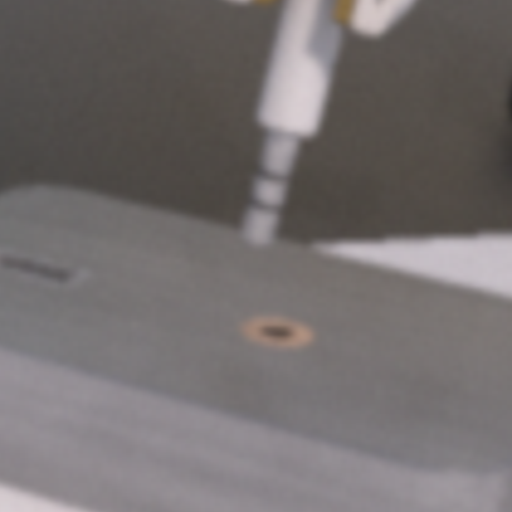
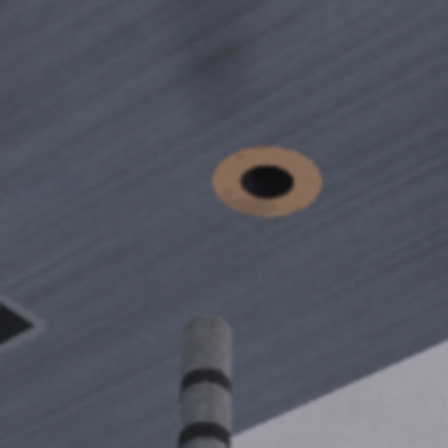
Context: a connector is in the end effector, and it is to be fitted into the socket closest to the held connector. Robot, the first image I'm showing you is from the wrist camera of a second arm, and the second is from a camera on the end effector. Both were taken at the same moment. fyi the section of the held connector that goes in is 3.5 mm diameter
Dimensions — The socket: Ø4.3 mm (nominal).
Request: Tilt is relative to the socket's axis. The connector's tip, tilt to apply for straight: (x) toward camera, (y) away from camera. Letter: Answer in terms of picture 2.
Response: x

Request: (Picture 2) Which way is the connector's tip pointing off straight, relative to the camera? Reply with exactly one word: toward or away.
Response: away

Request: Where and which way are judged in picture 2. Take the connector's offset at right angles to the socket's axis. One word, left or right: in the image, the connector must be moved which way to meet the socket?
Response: right

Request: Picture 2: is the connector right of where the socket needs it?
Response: no

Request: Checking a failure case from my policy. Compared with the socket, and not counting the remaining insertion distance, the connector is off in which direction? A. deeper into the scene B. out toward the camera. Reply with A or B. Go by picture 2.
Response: A

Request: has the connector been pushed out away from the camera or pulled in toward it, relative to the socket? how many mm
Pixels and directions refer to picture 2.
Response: pushed out away from the camera, 2.2 mm

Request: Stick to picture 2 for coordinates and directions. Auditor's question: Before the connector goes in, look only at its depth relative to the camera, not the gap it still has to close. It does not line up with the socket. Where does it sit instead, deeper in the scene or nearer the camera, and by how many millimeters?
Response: Deeper in the scene, 2.2 mm
